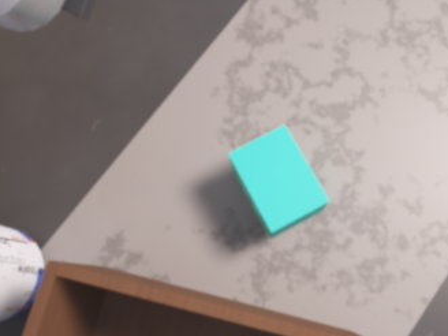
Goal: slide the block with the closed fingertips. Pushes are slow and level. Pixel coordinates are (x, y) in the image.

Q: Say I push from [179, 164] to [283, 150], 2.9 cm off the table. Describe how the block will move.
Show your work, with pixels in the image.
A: In the image, it goes mostly right.
The center of mass is at [277, 184].
The push's line passes above the center of mass.
Pushing right, above the center of mass, turns it clockwise.
Answer: It slides, and turns clockwise by about 45° (seen from above).
